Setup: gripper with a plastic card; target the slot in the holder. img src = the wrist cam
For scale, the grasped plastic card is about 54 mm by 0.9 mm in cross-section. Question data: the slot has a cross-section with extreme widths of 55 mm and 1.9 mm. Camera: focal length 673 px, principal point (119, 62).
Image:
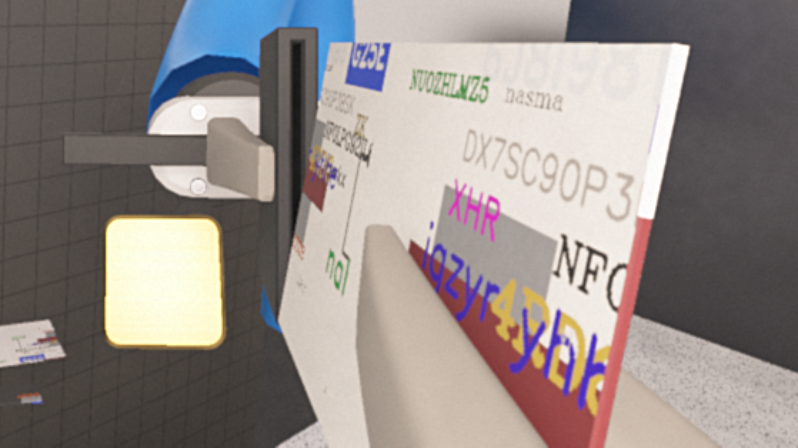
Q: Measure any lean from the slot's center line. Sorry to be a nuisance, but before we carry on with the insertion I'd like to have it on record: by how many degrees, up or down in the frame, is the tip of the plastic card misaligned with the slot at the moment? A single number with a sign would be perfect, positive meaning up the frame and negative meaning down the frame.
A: +4°
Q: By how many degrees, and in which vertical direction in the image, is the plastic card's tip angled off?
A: 4° up
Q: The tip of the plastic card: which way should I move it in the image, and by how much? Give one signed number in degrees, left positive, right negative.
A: -2°
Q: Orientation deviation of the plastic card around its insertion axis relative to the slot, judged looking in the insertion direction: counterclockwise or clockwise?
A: clockwise
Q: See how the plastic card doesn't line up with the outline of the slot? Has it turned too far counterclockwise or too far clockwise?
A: clockwise
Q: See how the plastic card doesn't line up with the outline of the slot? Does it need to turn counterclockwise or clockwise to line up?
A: counterclockwise
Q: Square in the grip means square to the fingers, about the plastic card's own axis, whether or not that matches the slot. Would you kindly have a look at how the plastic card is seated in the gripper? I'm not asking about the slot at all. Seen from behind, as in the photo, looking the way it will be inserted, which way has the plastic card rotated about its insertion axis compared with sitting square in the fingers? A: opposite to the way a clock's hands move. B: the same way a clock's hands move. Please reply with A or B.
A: B
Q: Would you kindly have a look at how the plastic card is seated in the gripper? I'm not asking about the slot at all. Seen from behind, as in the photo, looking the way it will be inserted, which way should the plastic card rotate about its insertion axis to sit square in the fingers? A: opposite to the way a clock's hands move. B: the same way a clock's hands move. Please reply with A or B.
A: A
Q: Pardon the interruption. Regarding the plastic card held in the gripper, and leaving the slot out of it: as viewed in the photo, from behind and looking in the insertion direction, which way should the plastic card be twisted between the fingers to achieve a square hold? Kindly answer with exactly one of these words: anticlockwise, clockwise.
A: anticlockwise
